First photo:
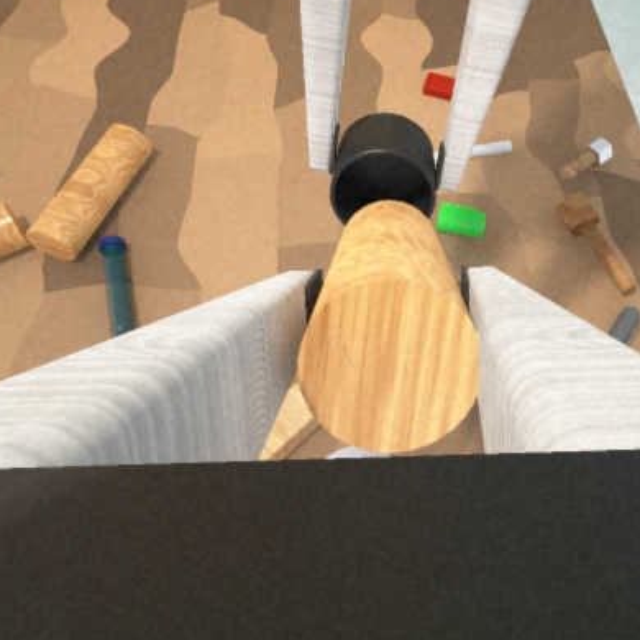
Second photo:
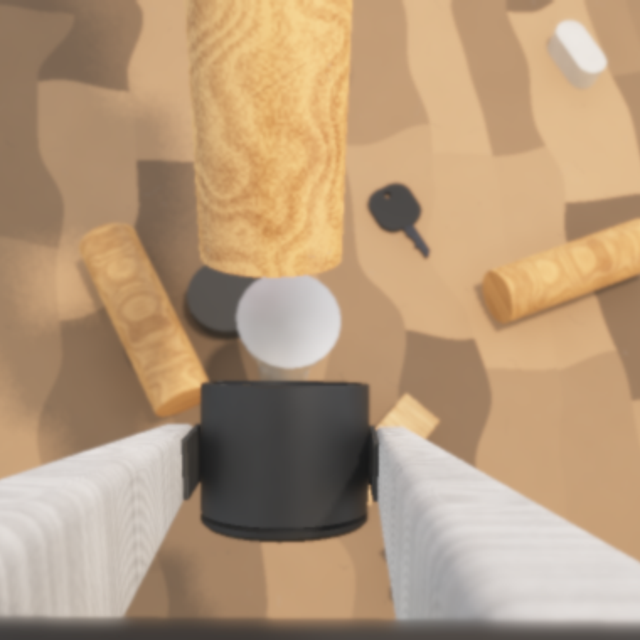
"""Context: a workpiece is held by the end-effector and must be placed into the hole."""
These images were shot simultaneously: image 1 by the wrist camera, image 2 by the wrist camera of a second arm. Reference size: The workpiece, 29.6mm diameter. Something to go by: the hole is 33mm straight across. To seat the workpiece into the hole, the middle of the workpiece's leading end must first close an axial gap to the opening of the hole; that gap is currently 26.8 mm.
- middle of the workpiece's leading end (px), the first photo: (389, 248)
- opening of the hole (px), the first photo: (383, 198)
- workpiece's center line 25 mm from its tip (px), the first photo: (390, 267)
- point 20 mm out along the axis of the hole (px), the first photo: (380, 231)
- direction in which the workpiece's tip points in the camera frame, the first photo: [-0.11, -0.22, 0.97]
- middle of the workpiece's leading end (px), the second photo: (271, 256)
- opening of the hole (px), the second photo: (286, 382)
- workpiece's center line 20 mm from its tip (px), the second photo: (270, 156)
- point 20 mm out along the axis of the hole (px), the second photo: (286, 288)
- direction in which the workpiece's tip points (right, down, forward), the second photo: [-0.04, 0.88, 0.47]
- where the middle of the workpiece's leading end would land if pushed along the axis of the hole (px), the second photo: (271, 382)
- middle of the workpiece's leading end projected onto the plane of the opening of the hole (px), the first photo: (392, 202)

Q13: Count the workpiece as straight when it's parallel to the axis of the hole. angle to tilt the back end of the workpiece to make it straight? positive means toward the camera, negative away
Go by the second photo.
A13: -25°

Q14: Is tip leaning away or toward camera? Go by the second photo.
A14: away

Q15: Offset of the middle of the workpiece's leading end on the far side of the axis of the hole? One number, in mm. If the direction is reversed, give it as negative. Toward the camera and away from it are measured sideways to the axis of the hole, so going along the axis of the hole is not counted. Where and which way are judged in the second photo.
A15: +1.3

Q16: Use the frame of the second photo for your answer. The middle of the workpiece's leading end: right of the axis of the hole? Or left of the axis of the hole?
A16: left

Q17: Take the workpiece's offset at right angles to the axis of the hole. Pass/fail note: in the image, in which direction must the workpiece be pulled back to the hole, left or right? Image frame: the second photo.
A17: Right

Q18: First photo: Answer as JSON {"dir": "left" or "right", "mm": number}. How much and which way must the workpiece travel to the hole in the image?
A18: {"dir": "left", "mm": 3.2}

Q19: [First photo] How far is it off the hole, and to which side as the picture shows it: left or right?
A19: 3.2 mm to the right

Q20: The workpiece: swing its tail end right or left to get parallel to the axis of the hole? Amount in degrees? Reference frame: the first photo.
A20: left, 1 degree

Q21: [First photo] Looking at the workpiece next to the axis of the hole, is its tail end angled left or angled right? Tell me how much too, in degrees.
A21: right, 1 degree
